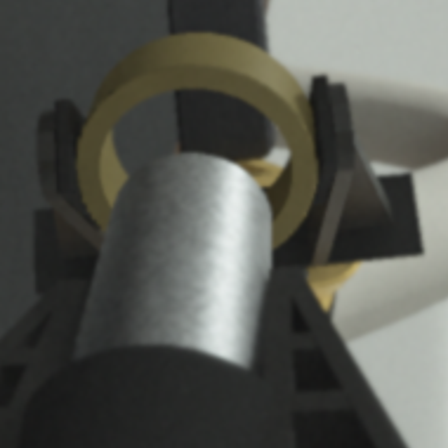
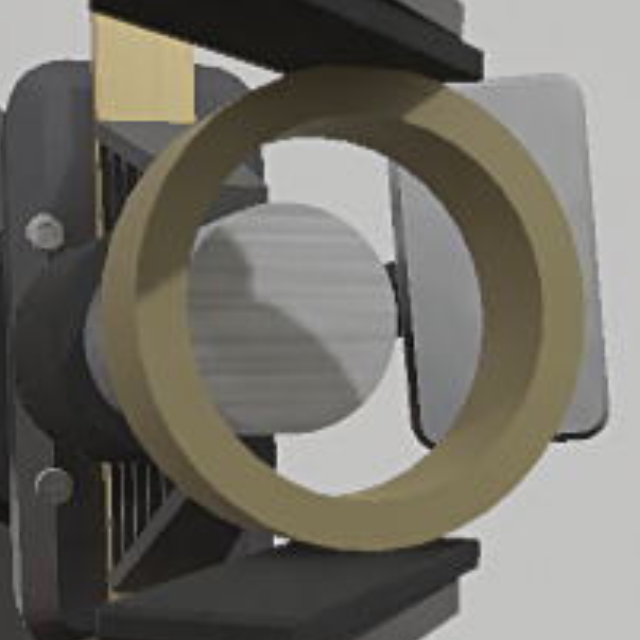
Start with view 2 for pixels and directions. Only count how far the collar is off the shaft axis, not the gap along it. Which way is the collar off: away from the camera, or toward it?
toward
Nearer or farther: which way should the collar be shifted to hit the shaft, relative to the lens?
Farther
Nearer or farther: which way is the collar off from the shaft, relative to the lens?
Nearer
